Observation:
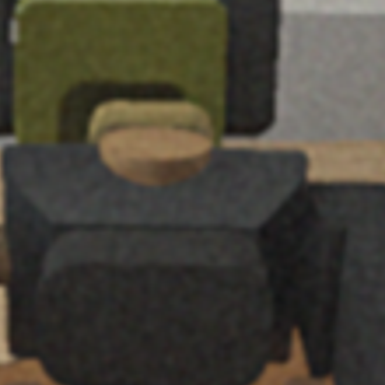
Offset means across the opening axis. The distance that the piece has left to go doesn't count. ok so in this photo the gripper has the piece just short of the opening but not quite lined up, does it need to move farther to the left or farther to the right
farther to the left

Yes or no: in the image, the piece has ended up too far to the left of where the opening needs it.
No

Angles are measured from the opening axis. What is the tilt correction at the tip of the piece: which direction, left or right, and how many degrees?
Left, 3°

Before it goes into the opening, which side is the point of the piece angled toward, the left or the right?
It's angled toward the right.

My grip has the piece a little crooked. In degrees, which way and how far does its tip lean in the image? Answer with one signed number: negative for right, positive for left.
-3°
